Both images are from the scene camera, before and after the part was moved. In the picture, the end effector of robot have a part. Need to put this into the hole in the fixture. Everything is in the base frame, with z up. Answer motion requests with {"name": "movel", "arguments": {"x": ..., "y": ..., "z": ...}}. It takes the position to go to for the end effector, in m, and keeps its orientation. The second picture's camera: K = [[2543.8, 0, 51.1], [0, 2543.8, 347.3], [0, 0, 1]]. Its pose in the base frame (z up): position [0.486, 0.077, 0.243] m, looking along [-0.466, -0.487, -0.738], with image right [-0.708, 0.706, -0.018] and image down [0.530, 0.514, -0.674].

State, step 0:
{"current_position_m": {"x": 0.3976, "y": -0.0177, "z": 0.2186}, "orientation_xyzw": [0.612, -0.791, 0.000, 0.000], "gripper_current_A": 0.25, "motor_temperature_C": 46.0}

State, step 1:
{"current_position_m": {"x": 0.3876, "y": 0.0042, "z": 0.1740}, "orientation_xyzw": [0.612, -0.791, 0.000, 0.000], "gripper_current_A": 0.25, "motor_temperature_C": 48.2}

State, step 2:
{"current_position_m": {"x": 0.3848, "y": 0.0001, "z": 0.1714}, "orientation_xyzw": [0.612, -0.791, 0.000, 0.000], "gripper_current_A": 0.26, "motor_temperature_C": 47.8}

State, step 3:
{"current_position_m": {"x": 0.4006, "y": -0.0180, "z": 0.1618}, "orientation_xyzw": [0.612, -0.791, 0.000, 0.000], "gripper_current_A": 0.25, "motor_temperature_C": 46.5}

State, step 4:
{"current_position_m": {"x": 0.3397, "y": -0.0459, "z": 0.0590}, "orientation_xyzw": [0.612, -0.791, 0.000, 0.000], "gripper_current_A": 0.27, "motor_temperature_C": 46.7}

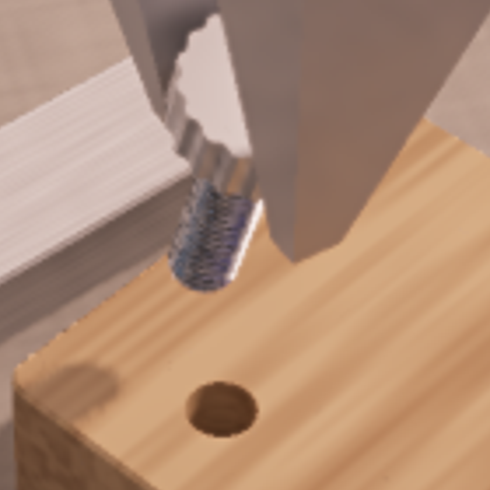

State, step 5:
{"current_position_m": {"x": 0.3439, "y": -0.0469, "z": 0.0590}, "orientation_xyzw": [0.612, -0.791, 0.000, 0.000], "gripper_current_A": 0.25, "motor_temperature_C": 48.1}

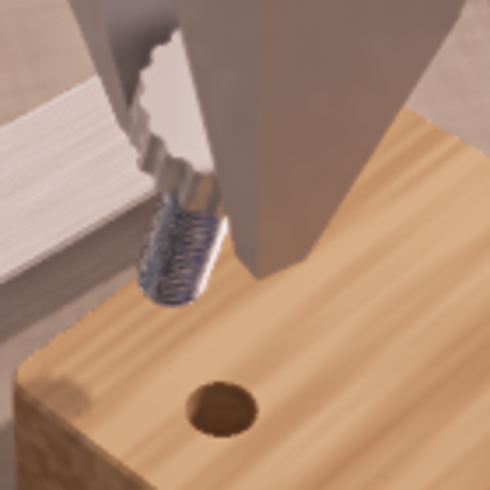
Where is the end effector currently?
{"x": 0.3439, "y": -0.0469, "z": 0.0590}
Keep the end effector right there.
{"name": "movel", "arguments": {"x": 0.3439, "y": -0.0469, "z": 0.0590}}
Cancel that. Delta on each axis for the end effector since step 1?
{"x": -0.0437, "y": -0.0511, "z": -0.1150}
